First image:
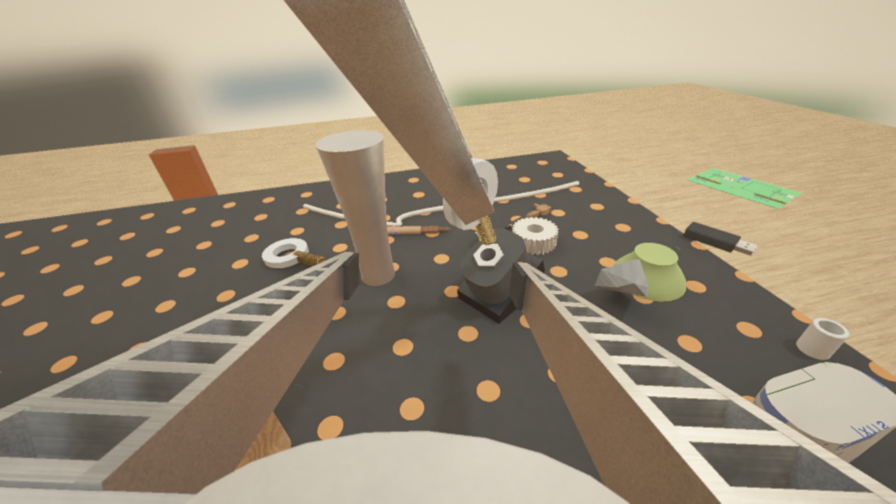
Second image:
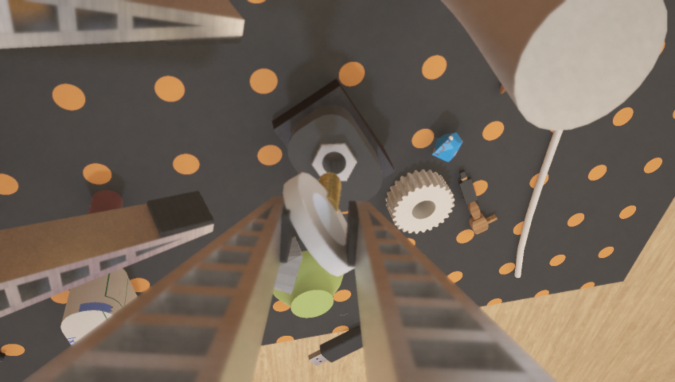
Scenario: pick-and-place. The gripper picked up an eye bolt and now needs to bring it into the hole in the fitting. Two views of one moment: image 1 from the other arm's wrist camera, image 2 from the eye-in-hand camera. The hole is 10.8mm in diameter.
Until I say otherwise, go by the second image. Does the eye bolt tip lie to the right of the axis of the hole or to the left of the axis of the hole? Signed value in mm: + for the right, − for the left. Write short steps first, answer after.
Tip at [329, 183], hole at [334, 163]
Gap along the axis ≈ 15.9 mm
Pushed straight in, it lands at [329, 170]
Its miss has a component of 4.2 px to the left
Scale that way ≈ 2.25 px/mm
Offset = 4.2 / 2.25 = 1.9 mm
Final answer: -1.9
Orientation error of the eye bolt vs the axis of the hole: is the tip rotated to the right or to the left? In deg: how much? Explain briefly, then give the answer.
Tip at [329, 183]
50 mm back along its center line: [320, 235]
If it were straight, that would be at [328, 236]
The difference has a component of 8.3 px to the left
At about 3.12 px/mm, that's 8.3 / 3.12 = 2.7 mm
Its tail end leans asin(2.7 / 50) = 3° that way, so its tip points to the right
Final answer: 3° right
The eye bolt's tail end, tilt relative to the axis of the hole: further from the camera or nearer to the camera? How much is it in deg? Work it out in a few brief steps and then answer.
If it were straight, the eye bolt would be seen about 20° from end-on
It's seen about 20° from end-on
Its tail end leans 20 - 20 = 0°
Final answer: 0°
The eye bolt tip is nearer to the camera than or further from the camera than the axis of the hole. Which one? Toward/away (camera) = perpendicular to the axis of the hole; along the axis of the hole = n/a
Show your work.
The second image: tip at [329, 183], hole at [334, 163]
The first image: tip at [488, 239], hole at [487, 254]
Let g be the gap along the axis, d the offset away from the second image's camera, and s the offset to the right in the second image
s ≈ -1.9 mm
In the second image it looks 8.3 mm out along the axis: 0.3 g + 0.95 d + 0.01 s = 8.3
In the first image it looks 8.6 mm out along the axis: 0.63 g + 0.01 d + 0.78 s = 8.6
Solving: g = 15.9 mm, d = 3.7 mm
Final answer: further
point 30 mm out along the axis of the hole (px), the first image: [476, 224]
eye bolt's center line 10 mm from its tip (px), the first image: [484, 229]
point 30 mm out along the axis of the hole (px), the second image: [334, 186]
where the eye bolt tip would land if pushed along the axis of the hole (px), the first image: [494, 254]
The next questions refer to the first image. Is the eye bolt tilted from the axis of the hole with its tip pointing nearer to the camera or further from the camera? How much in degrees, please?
3° further
